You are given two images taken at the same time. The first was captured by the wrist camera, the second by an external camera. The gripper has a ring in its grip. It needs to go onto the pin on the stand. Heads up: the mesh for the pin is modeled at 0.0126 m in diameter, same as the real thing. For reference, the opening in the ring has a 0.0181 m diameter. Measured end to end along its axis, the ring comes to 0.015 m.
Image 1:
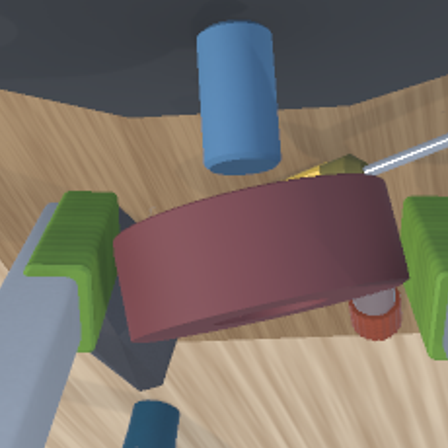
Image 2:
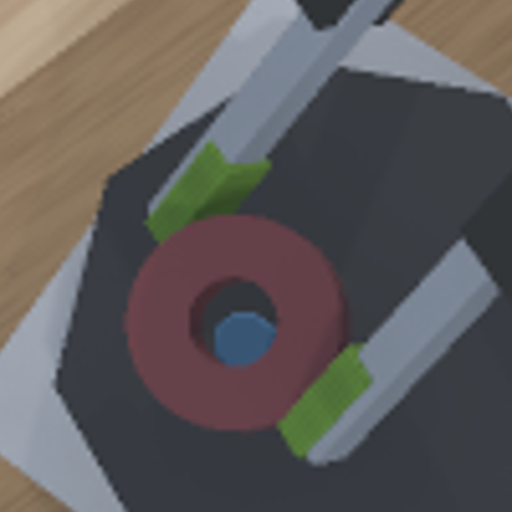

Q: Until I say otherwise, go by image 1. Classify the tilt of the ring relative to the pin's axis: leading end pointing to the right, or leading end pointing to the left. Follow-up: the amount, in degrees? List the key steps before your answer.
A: Leading end at (248, 215)
10 mm back along its center line: (262, 277)
If it were straight, that would be at (252, 279)
The difference has a component of 9.8 px to the right
At about 6.47 px/mm, that's 9.8 / 6.47 = 1.5 mm
Its tail end leans asin(1.5 / 10) = 9° that way, so its leading end points to the left
Final answer: left, 9°
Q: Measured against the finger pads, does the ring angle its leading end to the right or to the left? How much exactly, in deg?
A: left, 13°
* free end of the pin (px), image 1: (243, 167)
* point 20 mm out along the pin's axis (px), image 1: (251, 290)
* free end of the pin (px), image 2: (242, 340)
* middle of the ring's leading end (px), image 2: (245, 325)
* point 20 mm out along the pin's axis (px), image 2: (218, 323)
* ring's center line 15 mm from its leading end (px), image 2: (233, 322)
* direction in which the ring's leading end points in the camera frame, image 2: [0.28, 0.06, 0.96]
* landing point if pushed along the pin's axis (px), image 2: (255, 333)
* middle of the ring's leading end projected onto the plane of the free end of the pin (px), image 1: (244, 162)
